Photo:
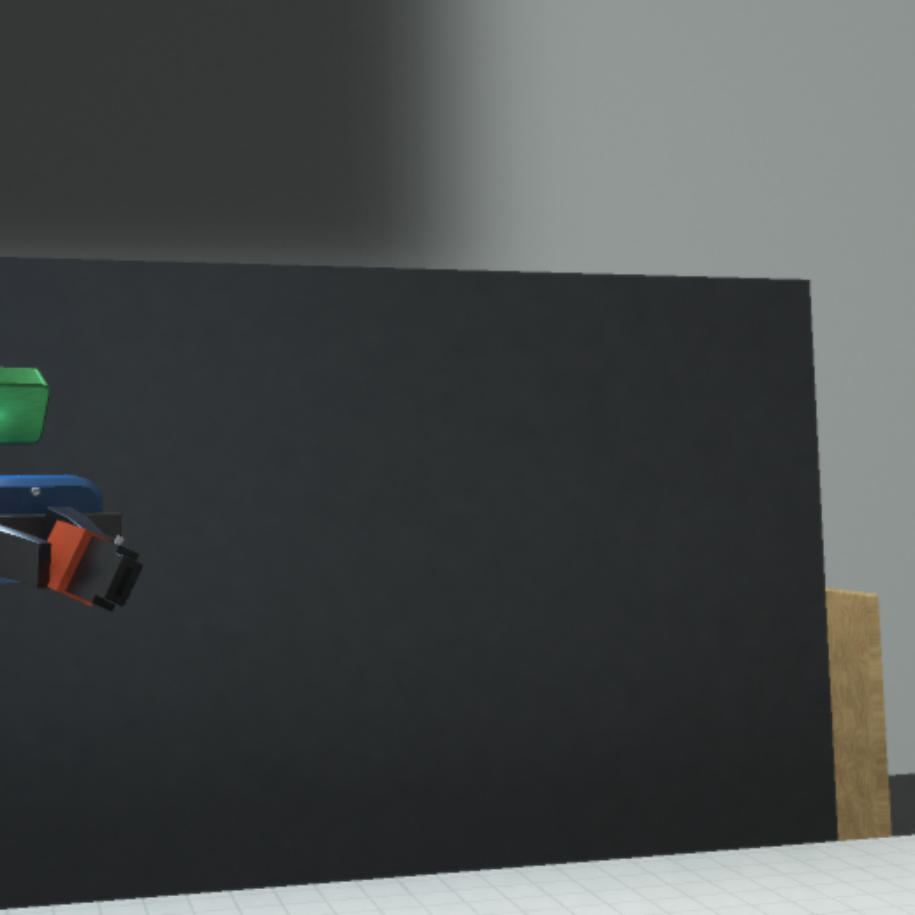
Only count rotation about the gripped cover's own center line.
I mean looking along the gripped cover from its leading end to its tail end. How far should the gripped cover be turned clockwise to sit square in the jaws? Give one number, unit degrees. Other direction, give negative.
-25
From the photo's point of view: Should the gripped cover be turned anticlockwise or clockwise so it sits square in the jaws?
anticlockwise
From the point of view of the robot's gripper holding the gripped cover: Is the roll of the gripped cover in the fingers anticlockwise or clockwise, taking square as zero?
anticlockwise
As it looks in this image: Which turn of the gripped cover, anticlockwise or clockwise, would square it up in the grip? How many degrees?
anticlockwise, 25°
